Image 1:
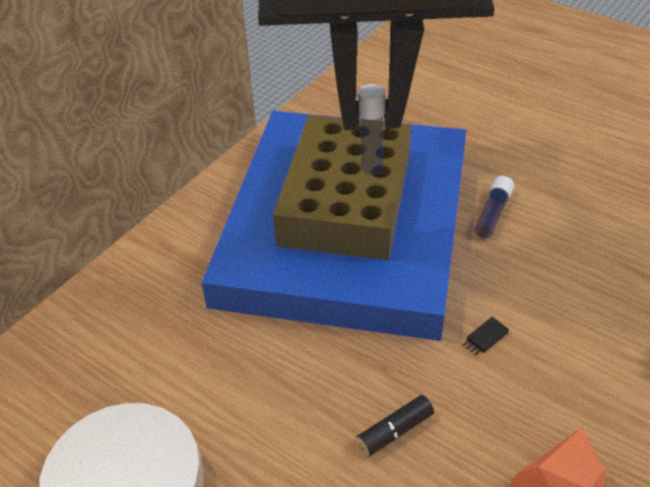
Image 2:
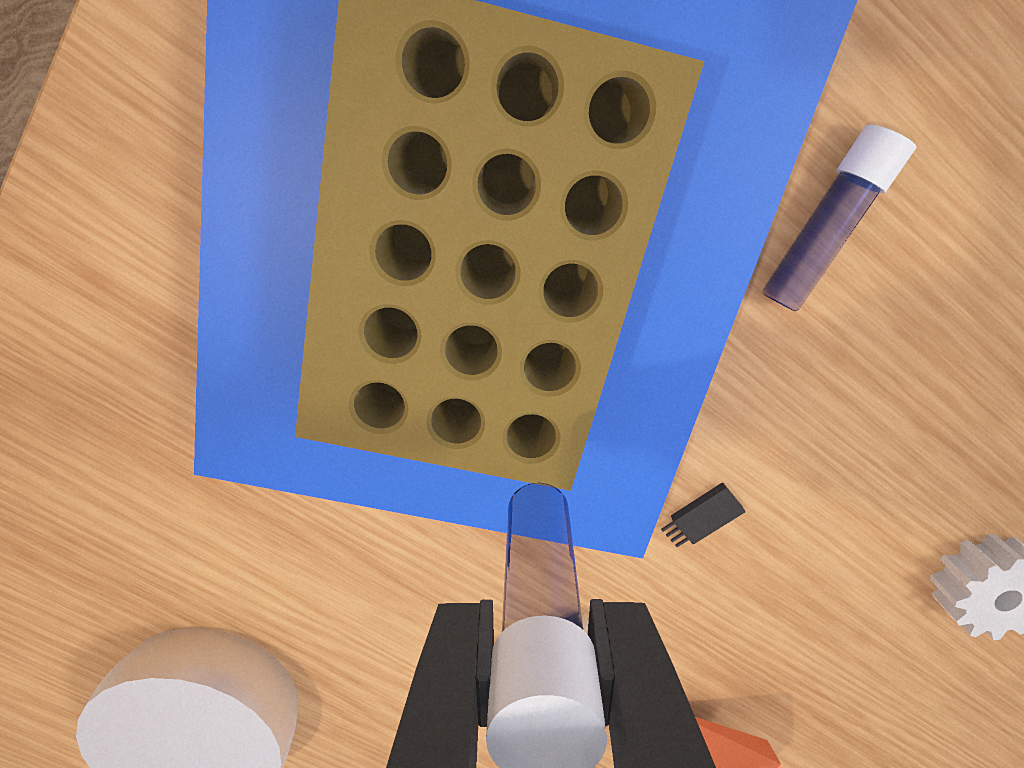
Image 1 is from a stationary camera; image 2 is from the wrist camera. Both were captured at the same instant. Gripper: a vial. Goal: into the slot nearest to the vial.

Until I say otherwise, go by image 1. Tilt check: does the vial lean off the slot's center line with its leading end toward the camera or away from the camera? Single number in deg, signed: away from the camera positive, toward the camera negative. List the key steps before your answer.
Leading end at (372, 169)
50 mm back along its center line: (371, 104)
If it were straight, that would be at (373, 106)
The difference has a component of 2.4 px away from the camera
At about 0.97 px/mm, that's 2.4 / 0.97 = 2.5 mm
Its tail end leans asin(2.5 / 50) = 3° that way, so its leading end points toward the camera
So: -3
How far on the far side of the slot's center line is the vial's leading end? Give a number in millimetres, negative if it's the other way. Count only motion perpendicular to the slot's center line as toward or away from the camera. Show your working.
Image 1: leading end at (372, 169), slot at (371, 211)
Image 2: leading end at (538, 506), slot at (531, 438)
Let g be the gap along the axis, d the offset away from image 1's camera, and s the offset to the right in image 1
s ≈ 0.4 mm
In image 1 it looks 27.5 mm out along the axis: 0.73 g + 0.69 d = 27.5
In image 2 it looks 15.6 mm out along the axis: 0.48 g - 0.87 d + 0.12 s = 15.6
Solving: g = 35.9 mm, d = 1.9 mm
So: 1.9
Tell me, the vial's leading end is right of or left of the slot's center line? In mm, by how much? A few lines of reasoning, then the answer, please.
Leading end at (372, 169), slot at (371, 211)
Gap along the axis ≈ 36.1 mm
Pushed straight in, it lands at (371, 209)
Its miss has a component of 0.6 px right
Scale that way ≈ 1.46 px/mm
Offset = 0.6 / 1.46 = 0.4 mm
So: right, 0.4 mm
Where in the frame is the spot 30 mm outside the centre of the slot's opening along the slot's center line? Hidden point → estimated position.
(371, 178)
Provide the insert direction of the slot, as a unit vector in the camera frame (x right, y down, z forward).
[0.02, 0.71, 0.71]
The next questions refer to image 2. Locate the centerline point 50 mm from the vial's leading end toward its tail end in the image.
(544, 685)
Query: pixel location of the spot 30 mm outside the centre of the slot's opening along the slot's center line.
(534, 498)
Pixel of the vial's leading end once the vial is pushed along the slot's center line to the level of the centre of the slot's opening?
(533, 433)
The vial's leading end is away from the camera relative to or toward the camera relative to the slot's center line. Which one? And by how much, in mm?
toward, 1.7 mm
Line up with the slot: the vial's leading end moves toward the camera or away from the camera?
away
